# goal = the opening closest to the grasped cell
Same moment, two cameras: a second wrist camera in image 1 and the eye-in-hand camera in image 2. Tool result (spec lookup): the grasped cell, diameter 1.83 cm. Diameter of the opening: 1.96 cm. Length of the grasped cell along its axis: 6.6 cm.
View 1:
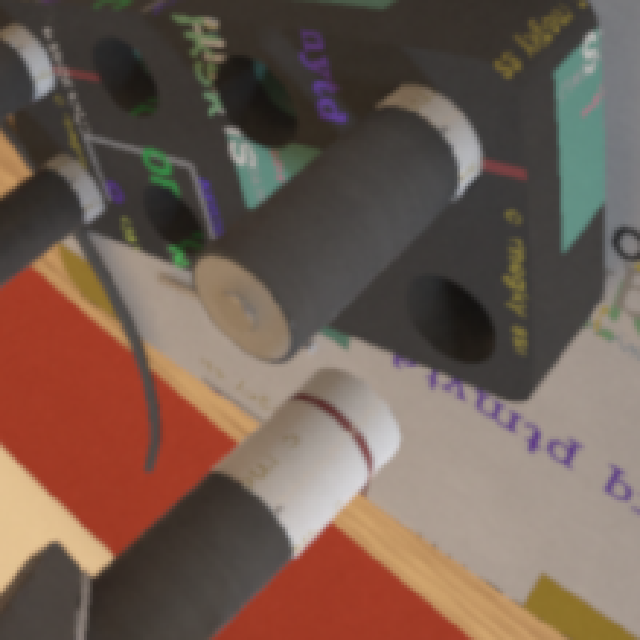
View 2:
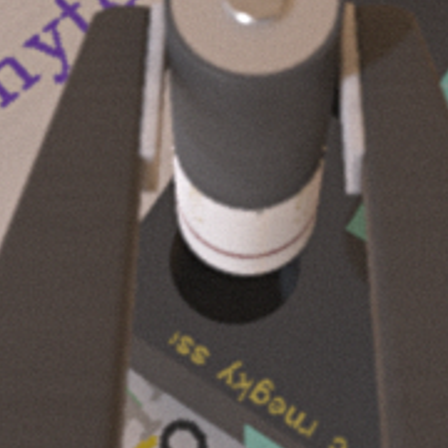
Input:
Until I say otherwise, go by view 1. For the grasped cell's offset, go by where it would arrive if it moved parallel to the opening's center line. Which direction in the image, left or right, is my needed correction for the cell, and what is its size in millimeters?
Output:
Right, 1.3 mm
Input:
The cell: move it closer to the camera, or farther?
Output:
Farther
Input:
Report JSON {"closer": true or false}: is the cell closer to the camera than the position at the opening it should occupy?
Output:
{"closer": true}
